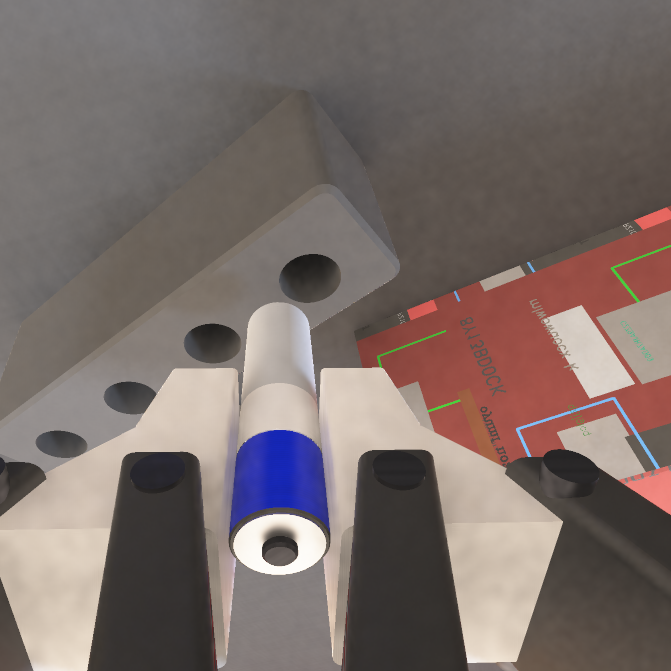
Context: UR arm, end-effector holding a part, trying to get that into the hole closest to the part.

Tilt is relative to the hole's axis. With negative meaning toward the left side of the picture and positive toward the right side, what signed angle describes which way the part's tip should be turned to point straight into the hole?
-2°
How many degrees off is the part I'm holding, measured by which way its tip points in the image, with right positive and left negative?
2°
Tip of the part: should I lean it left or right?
Left.
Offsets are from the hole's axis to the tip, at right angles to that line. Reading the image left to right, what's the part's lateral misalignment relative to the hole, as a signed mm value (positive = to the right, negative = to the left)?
-6.6 mm
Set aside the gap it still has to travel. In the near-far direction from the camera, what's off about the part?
It's too far from the camera.
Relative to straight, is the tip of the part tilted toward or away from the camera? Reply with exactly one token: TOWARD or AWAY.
AWAY
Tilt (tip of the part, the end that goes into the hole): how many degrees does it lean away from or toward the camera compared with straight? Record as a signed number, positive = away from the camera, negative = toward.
15°
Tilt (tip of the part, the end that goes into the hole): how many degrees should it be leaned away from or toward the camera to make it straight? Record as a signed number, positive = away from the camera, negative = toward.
-15°
